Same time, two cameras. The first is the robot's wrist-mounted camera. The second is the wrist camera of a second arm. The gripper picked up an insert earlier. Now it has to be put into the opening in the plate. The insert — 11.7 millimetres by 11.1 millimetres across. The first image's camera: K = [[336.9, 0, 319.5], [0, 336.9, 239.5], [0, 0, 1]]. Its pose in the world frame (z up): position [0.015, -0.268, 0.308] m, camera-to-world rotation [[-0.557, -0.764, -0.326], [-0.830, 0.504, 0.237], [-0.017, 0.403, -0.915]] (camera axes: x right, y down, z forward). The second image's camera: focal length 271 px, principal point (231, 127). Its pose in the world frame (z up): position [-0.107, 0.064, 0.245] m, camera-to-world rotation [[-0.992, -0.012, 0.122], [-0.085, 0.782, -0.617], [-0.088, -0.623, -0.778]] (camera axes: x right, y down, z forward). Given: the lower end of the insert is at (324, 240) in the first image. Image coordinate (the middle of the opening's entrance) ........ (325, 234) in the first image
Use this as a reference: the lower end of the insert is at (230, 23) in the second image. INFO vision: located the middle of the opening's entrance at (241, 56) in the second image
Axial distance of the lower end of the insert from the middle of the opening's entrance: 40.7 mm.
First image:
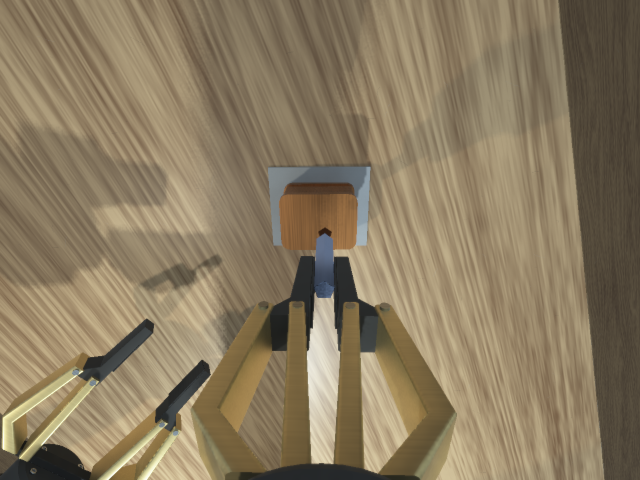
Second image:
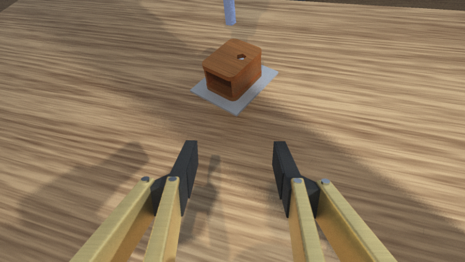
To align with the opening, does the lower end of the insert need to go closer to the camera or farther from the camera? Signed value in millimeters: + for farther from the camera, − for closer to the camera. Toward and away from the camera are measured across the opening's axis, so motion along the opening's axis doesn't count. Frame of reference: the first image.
12

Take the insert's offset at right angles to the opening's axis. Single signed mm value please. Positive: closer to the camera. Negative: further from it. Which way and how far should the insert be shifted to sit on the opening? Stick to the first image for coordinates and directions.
-12
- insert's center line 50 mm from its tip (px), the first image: (324, 275)
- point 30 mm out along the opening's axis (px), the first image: (324, 249)
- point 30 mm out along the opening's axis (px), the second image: (239, 34)
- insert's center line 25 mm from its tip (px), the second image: (228, 0)
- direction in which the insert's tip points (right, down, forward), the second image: [0.09, 0.62, 0.78]
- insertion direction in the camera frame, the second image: [0.09, 0.62, 0.78]
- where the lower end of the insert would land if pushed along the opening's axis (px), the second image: (233, 53)
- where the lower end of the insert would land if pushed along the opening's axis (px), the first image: (324, 221)
